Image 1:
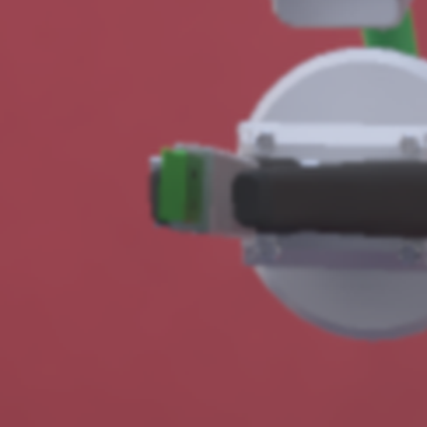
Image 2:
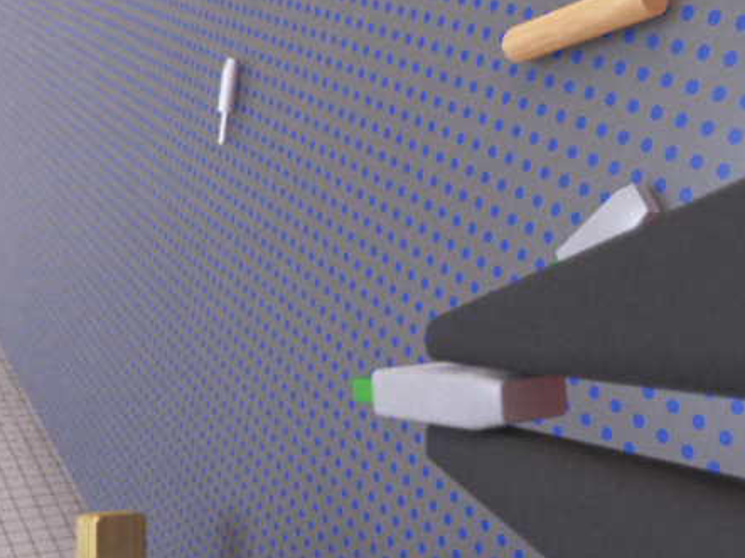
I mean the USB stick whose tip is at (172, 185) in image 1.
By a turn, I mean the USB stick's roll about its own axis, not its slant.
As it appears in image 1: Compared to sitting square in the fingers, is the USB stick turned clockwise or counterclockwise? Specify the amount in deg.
4° clockwise

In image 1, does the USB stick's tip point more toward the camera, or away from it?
toward

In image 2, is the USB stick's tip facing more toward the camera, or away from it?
away

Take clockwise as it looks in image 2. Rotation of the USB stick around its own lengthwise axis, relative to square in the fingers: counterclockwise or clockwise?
counterclockwise
